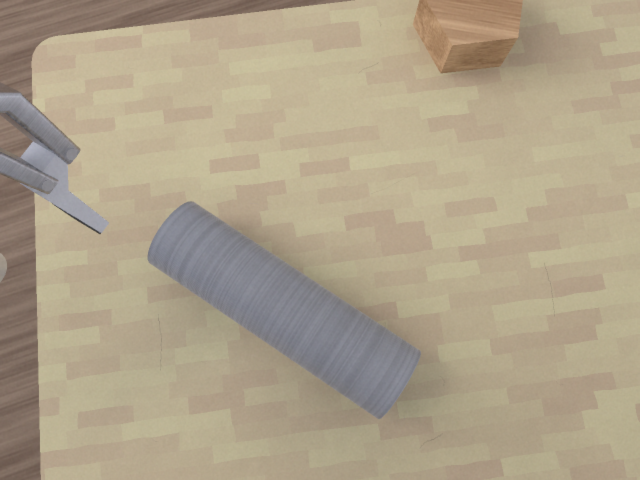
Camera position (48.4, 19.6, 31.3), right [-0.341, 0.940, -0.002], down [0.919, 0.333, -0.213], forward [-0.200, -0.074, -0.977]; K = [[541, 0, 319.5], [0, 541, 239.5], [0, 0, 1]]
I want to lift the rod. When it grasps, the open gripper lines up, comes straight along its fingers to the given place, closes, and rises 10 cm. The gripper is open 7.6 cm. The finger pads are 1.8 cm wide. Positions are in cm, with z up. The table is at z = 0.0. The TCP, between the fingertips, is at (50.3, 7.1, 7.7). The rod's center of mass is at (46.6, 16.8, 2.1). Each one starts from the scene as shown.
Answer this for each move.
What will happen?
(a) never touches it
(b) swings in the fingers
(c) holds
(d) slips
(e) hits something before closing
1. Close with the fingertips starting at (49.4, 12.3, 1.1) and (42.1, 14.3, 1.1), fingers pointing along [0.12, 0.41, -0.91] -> c
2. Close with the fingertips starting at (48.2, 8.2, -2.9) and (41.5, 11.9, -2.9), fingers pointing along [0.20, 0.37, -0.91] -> e
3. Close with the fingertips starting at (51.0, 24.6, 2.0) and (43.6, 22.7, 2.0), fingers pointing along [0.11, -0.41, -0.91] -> d
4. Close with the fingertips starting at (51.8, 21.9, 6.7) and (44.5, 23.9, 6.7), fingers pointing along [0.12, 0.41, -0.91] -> a
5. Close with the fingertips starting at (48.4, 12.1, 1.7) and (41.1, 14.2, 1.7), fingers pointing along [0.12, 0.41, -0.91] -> c
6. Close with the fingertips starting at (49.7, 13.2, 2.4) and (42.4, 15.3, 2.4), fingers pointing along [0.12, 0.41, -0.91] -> c
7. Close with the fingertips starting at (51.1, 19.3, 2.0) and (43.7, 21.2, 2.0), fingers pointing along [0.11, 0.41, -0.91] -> c
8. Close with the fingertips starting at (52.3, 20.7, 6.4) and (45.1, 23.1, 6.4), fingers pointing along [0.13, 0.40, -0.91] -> a
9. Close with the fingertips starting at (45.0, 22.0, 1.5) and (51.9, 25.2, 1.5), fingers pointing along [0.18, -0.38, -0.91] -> d
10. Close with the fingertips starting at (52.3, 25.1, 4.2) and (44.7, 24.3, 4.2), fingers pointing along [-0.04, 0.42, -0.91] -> d
